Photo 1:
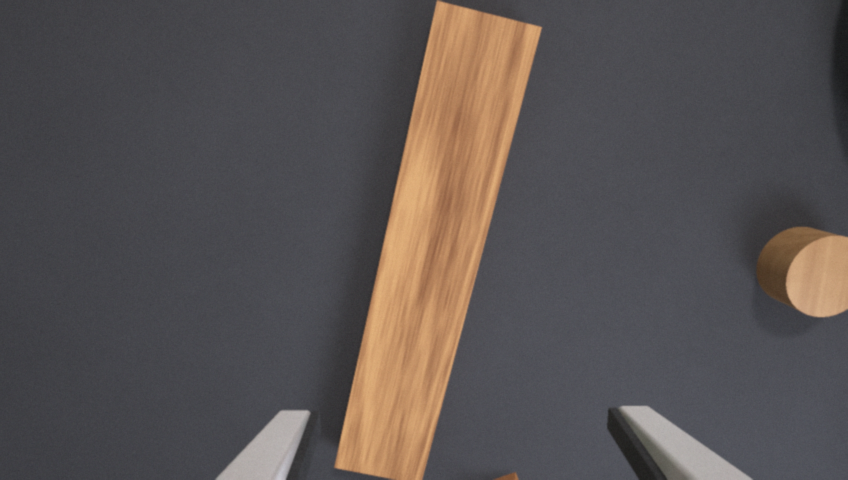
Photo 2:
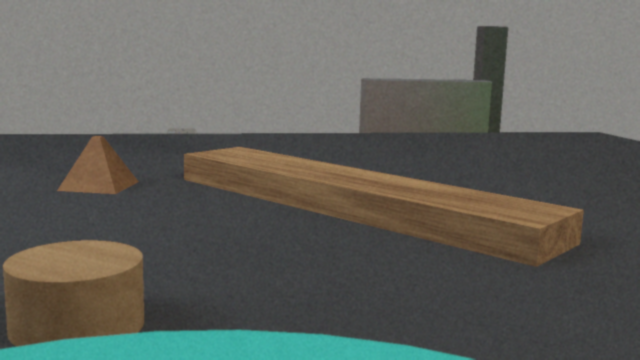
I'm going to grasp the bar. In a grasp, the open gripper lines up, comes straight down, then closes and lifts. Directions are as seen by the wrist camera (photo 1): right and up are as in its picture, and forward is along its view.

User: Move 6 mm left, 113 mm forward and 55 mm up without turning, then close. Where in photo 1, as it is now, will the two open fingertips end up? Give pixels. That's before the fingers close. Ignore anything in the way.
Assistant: (357, 209) and (502, 208)

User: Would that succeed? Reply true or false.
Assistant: true
